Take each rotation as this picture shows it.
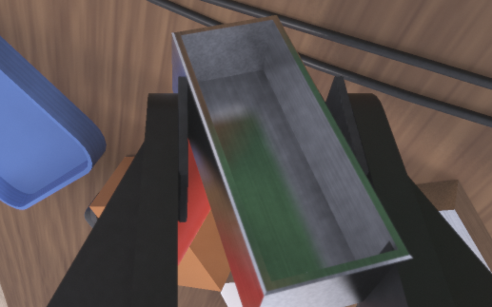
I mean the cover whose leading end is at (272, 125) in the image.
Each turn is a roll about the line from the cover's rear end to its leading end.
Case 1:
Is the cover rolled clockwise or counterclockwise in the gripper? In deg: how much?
14 degrees counterclockwise

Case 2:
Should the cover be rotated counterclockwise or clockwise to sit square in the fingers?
clockwise
